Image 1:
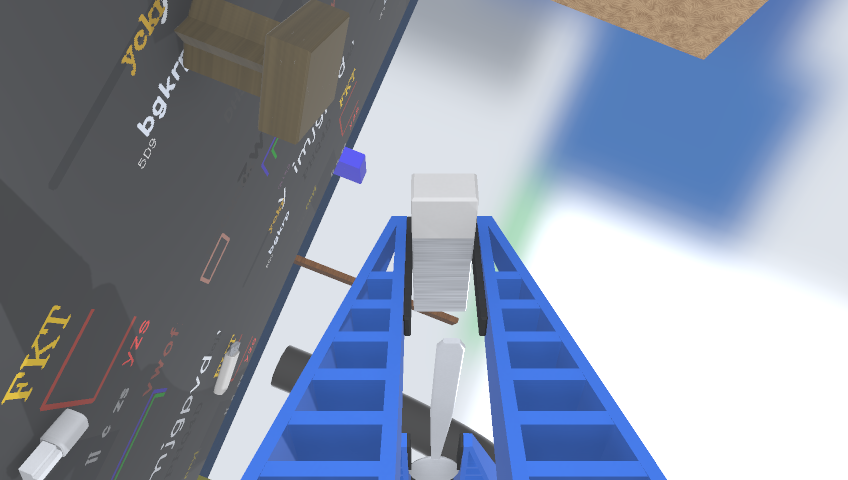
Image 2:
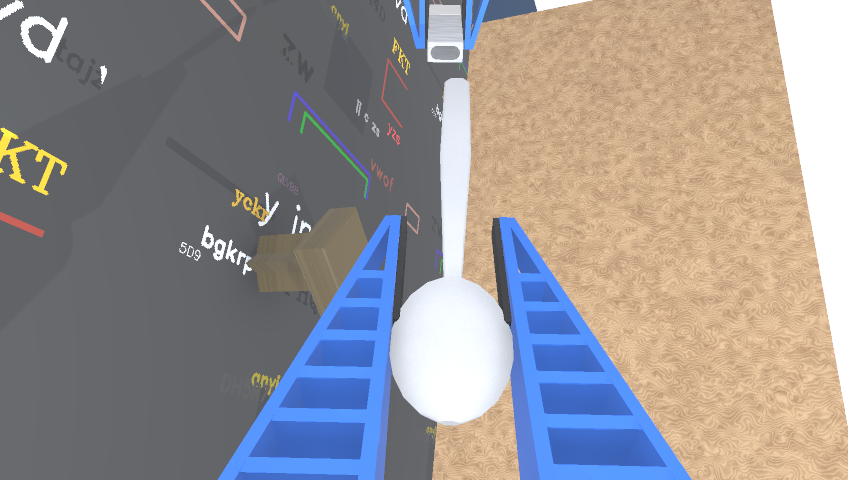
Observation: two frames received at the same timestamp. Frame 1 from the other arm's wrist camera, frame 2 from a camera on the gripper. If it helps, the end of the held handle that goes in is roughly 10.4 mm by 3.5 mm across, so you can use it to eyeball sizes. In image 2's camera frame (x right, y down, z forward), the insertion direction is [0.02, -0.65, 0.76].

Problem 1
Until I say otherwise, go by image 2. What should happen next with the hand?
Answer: Move the held handle 4.8 mm left. Then guide it straight in.
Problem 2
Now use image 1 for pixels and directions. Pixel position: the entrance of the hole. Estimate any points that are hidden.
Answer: [439, 299]
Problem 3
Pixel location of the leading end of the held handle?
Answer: [451, 340]
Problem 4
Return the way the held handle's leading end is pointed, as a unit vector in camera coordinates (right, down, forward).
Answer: [0.03, -0.64, -0.77]
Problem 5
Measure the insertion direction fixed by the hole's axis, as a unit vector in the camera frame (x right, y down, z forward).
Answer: [0.00, -0.62, -0.78]
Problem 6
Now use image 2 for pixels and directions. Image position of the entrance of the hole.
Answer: [445, 52]
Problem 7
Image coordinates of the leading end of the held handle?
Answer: [457, 80]
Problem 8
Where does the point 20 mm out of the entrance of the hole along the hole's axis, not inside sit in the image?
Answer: [445, 71]
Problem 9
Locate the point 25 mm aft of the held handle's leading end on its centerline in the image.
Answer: [456, 107]
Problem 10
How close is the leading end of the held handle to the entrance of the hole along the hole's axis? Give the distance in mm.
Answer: 27.8 mm
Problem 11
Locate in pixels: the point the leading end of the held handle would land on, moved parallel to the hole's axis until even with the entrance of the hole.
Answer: [455, 53]
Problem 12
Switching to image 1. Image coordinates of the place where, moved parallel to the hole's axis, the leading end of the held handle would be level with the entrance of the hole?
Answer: [455, 298]
